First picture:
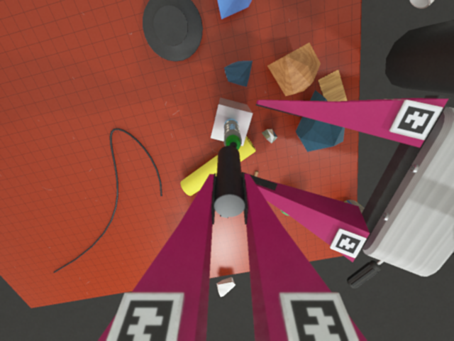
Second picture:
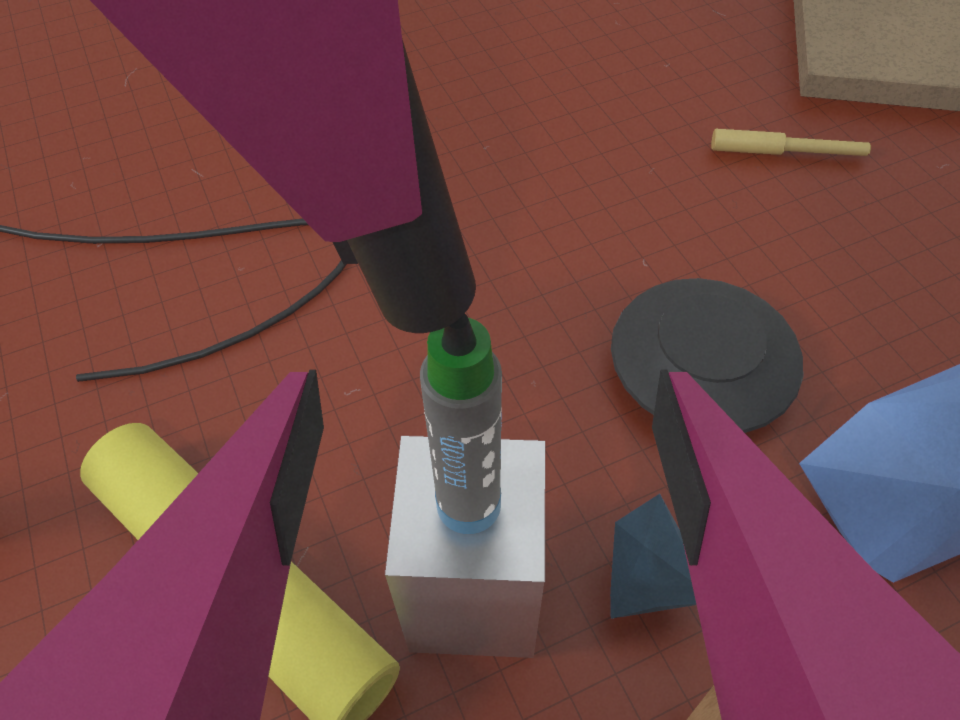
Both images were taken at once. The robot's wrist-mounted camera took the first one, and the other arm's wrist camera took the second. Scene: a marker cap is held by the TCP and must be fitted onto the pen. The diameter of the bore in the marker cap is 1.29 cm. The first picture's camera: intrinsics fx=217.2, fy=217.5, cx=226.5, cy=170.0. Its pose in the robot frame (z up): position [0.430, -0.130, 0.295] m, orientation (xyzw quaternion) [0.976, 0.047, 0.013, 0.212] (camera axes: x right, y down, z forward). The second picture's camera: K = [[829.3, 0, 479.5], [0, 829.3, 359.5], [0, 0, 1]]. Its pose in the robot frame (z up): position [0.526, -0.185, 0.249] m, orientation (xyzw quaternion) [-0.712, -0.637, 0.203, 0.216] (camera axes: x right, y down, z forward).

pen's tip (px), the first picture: (233, 148)
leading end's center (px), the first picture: (228, 155)
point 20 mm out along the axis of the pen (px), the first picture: (234, 157)
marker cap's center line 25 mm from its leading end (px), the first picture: (229, 174)
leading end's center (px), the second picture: (427, 293)
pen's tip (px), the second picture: (457, 320)
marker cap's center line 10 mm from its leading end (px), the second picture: (412, 254)
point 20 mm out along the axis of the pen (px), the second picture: (452, 238)
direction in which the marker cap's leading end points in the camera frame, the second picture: [0.18, 0.53, 0.83]
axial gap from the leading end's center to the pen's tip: 3.9 mm
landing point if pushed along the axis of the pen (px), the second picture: (429, 307)
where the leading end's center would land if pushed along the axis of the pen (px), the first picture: (228, 153)

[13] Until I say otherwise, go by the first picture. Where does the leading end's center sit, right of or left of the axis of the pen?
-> left

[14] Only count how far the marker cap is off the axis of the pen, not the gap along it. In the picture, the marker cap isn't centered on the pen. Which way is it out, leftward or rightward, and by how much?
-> Leftward, 3.9 mm

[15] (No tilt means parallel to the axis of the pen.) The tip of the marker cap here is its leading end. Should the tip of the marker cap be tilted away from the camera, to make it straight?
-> Yes

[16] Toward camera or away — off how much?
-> 4.0 mm away from the camera.

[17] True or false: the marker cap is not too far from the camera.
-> False
